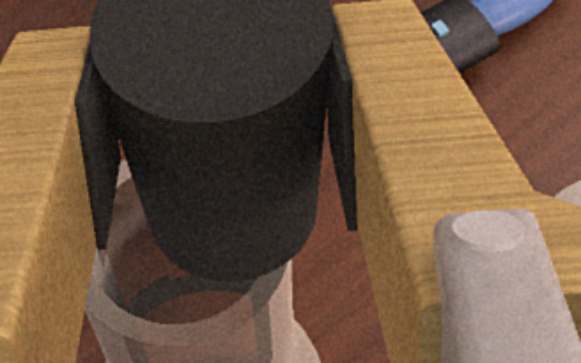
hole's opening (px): (177,240)
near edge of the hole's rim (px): (191,323)
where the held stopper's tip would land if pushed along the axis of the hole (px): (235,237)
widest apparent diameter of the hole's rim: 180 px
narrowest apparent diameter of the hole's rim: 160 px
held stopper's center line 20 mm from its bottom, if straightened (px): (221,124)
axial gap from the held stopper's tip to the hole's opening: 0.91 cm
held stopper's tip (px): (231,206)
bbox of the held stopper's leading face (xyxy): [148, 137, 316, 281]
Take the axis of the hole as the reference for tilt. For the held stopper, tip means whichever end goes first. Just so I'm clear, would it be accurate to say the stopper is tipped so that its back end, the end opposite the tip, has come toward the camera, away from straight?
No
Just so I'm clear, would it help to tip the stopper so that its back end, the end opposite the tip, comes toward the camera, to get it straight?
Yes
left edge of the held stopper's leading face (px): (148,220)
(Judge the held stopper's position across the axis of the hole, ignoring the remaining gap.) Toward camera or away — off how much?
1.1 mm toward the camera.
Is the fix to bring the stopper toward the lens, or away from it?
Away from the lens, 1.1 mm.
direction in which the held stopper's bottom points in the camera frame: [0.10, 0.57, 0.82]
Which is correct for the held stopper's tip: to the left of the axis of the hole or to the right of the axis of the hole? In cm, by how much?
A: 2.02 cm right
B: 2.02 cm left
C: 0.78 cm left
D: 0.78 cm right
D
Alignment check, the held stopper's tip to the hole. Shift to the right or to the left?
left
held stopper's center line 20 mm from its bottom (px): (220,115)
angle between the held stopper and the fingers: 61°
